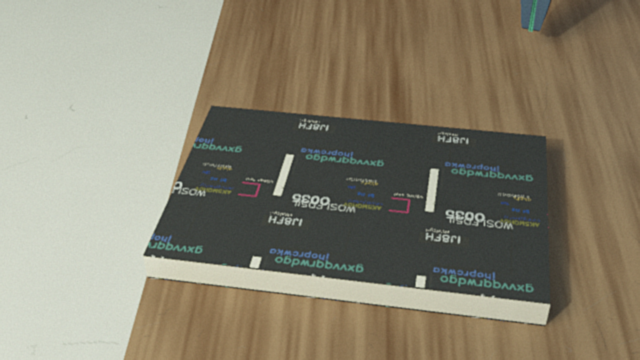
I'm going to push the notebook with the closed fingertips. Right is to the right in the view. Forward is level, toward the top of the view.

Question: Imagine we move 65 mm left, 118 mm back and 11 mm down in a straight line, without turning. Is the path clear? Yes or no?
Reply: No
